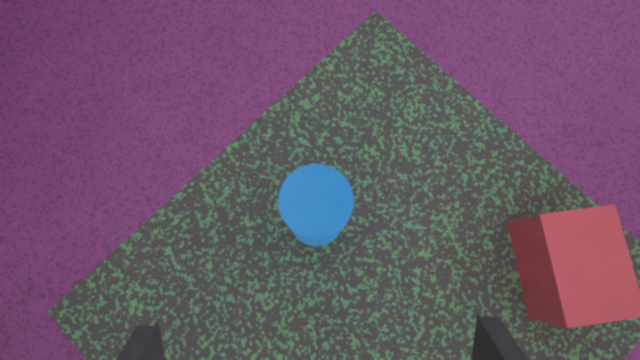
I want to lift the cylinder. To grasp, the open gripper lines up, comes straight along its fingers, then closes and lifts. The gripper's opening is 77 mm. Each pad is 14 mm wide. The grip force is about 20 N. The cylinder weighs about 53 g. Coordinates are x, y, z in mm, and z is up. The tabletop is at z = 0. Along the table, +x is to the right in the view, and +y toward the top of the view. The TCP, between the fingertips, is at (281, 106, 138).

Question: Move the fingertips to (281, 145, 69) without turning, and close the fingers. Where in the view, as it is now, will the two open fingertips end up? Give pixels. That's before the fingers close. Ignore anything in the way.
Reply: (229, 217) and (407, 213)

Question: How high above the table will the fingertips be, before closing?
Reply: 69 mm

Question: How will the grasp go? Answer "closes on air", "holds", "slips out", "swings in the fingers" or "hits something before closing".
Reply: holds

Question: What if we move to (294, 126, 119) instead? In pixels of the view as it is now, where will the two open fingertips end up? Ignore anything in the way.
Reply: (235, 262) and (487, 255)

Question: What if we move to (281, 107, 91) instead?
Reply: (211, 316) and (425, 311)

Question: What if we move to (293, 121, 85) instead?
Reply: (250, 275) and (451, 270)

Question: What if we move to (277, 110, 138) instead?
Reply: (148, 328) and (457, 320)
